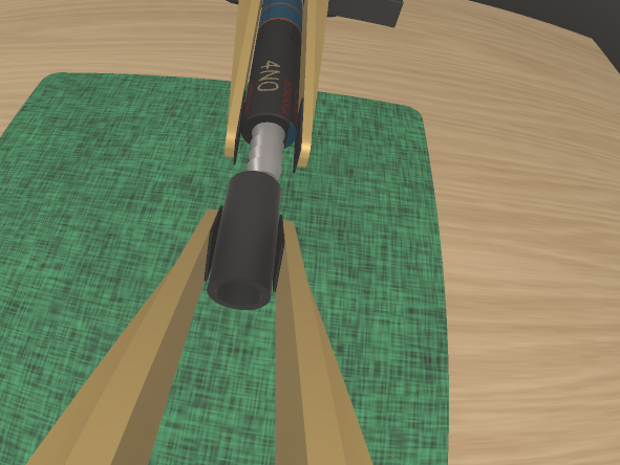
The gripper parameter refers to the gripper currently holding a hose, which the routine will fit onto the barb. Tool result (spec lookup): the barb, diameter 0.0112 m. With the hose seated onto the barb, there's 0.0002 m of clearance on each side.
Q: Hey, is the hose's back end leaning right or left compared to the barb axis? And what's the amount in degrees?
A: Left, 1 deg

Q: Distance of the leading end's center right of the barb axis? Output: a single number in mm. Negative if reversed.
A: -2

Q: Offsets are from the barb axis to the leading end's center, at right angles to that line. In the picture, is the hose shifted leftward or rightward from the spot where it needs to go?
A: It's shifted leftward.

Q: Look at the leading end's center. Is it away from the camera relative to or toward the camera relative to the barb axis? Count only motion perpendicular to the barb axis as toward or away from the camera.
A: Toward

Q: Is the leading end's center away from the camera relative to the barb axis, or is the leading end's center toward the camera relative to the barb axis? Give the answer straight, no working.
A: Toward

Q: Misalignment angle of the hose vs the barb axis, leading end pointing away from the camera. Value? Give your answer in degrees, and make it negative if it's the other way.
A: +8

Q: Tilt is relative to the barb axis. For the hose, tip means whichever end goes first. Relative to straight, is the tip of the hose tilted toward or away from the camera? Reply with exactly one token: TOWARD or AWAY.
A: AWAY
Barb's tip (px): [263, 179]
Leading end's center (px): [254, 189]
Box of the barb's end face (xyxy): [249, 171, 277, 188]
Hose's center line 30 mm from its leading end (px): [241, 273]
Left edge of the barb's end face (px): [249, 178]
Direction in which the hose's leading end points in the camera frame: [0.12, -0.78, 0.61]
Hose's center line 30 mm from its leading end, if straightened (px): [242, 280]
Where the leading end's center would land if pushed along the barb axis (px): [256, 174]
